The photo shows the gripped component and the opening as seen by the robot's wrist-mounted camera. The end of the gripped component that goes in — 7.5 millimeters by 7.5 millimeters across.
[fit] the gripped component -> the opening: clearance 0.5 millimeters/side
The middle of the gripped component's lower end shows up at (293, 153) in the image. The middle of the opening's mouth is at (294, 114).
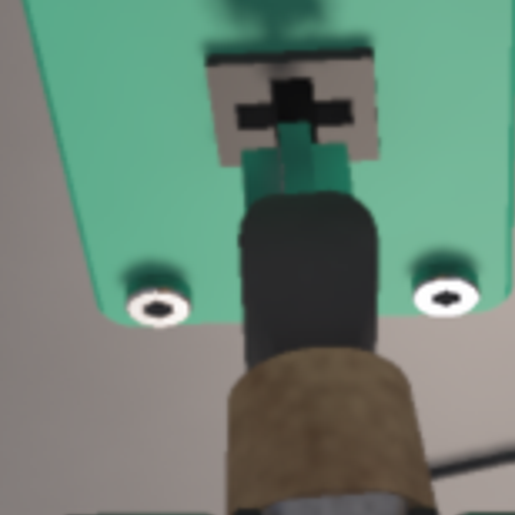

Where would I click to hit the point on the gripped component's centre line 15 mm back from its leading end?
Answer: (312, 338)
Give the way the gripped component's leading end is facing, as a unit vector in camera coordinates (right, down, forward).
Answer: [-0.07, -0.75, 0.66]
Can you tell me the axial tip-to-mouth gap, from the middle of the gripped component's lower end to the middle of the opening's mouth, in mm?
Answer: 5
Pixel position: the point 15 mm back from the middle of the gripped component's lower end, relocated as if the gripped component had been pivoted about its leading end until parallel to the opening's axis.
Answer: (295, 337)
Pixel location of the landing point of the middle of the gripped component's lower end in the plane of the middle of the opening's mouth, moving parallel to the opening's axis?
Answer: (293, 103)
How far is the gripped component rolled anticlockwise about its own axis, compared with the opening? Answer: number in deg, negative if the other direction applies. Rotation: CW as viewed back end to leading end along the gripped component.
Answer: -3.0
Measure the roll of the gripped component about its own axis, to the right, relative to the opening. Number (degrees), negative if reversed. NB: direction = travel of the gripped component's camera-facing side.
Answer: 3.0
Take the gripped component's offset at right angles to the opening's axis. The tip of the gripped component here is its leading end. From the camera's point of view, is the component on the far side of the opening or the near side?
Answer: The near side
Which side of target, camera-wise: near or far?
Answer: Near.
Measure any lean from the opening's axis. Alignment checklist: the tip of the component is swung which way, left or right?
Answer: left
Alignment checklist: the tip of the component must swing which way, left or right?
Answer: right
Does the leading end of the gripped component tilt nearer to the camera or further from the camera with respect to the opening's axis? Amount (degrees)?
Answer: 0.5° nearer
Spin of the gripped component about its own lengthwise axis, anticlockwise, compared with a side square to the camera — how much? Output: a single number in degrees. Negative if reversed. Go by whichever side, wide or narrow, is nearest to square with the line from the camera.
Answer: -2.8
